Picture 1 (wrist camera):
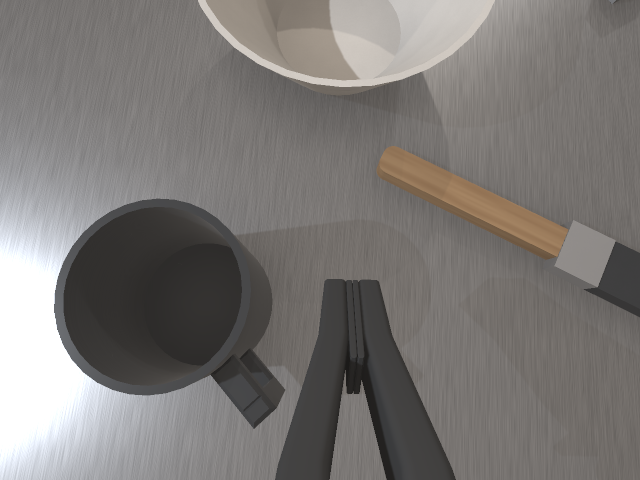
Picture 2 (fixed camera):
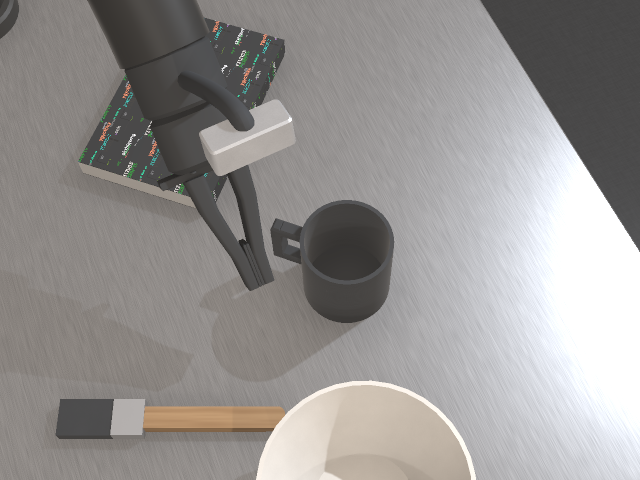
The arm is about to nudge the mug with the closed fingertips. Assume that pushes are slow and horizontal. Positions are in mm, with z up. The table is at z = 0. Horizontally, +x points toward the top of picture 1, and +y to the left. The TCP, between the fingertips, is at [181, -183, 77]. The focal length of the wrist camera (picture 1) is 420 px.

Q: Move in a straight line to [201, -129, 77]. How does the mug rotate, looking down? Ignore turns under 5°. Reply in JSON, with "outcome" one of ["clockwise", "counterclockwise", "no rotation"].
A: {"outcome": "counterclockwise"}

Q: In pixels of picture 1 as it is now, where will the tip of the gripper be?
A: [220, 249]
